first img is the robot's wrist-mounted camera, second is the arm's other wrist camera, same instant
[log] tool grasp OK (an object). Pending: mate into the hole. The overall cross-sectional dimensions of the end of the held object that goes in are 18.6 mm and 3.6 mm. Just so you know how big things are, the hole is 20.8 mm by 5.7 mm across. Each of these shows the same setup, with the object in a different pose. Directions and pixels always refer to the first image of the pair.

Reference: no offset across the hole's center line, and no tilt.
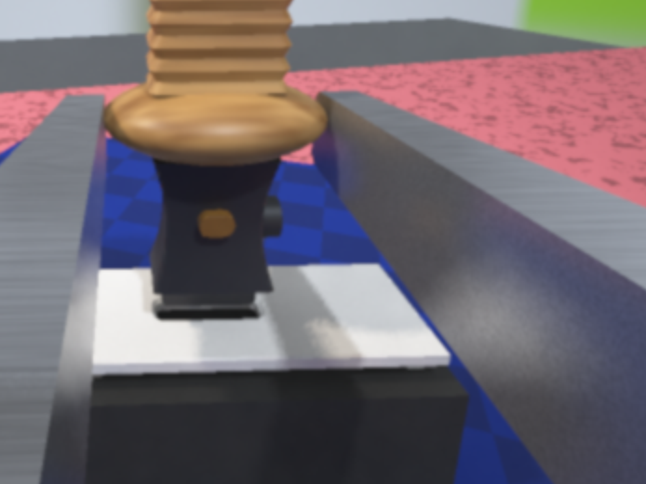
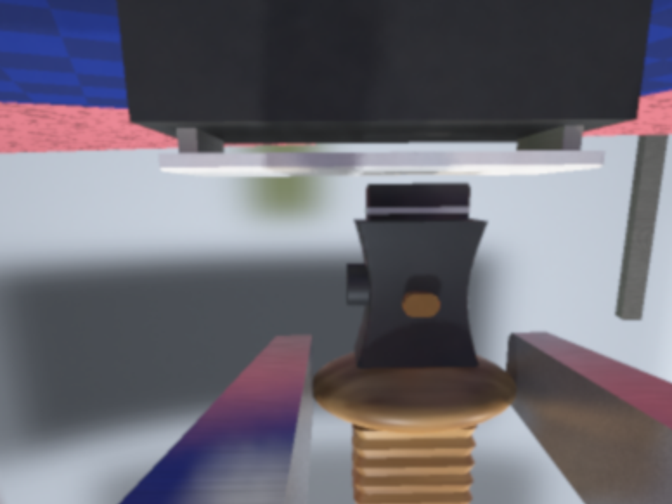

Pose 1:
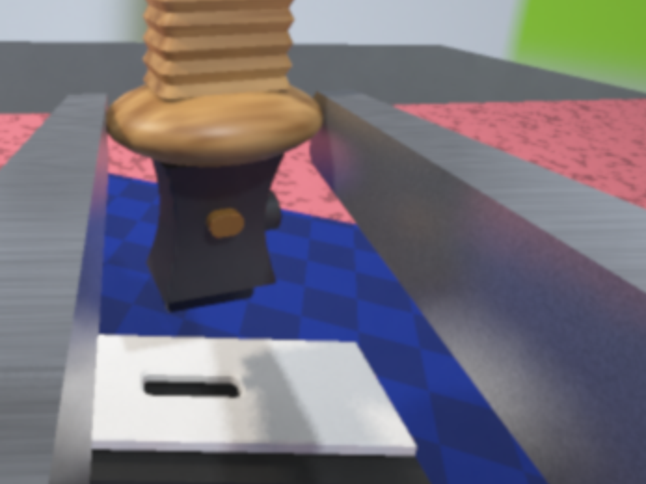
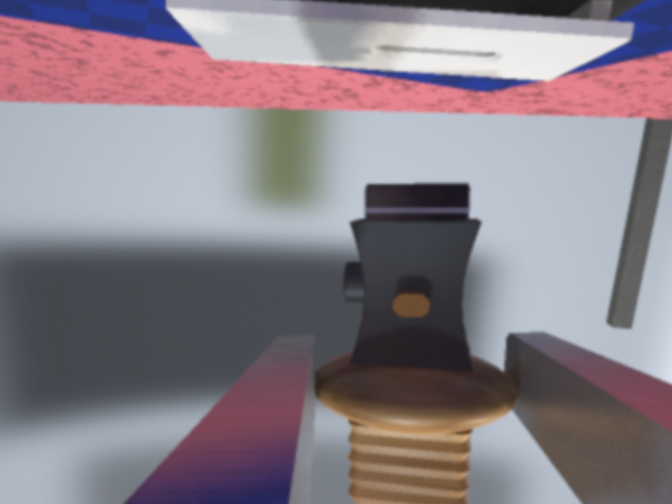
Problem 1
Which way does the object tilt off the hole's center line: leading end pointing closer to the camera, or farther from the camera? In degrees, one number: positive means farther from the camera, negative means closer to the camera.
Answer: +1

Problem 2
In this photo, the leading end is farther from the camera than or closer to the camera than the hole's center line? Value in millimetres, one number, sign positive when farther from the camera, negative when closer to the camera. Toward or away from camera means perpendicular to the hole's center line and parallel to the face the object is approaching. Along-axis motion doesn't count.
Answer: -1.2
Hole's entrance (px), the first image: [192, 382]
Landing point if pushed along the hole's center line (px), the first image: [199, 388]
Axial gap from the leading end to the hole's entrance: 21.3 mm

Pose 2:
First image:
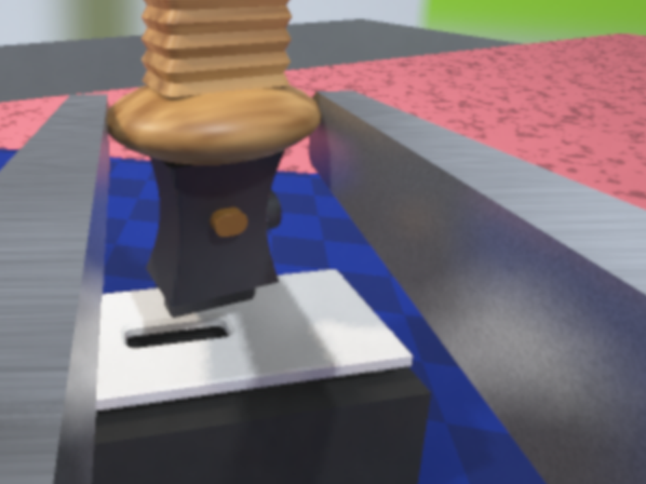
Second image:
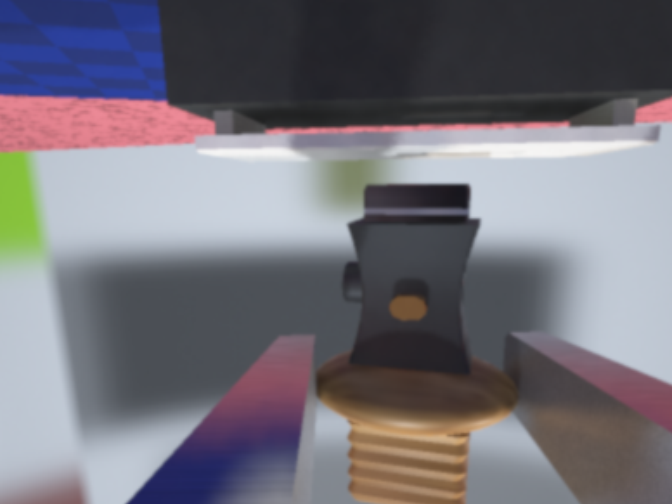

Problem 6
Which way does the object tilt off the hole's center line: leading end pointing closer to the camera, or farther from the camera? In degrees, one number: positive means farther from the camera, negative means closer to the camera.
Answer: -1

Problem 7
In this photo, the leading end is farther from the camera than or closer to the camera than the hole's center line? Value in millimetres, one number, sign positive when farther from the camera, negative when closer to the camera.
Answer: +2.1
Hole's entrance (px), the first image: [177, 330]
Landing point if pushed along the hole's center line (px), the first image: [210, 324]
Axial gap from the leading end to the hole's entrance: 4.9 mm
